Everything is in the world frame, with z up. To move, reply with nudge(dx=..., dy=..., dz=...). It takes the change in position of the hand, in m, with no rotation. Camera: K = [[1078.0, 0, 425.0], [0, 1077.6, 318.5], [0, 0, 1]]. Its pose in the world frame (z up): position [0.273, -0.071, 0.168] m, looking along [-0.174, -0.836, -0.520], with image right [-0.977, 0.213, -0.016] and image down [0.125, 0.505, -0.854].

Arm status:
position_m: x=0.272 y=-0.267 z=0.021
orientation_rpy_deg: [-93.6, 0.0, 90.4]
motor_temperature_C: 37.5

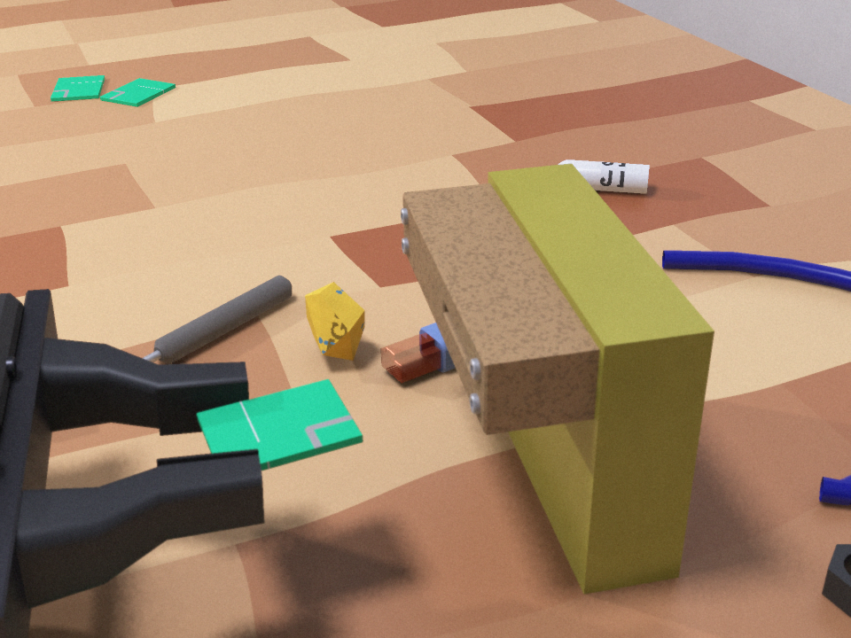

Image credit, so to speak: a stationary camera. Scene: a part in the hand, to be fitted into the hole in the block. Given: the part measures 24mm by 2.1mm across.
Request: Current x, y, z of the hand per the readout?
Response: x=0.272 y=-0.267 z=0.021
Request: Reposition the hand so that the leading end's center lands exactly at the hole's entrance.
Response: nudge(dx=-0.026, dy=0.000, dz=0.016)
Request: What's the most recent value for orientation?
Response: [-93.6, 0.0, 90.4]
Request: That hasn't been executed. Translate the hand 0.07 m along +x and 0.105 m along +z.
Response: nudge(dx=0.070, dy=0.000, dz=0.105)
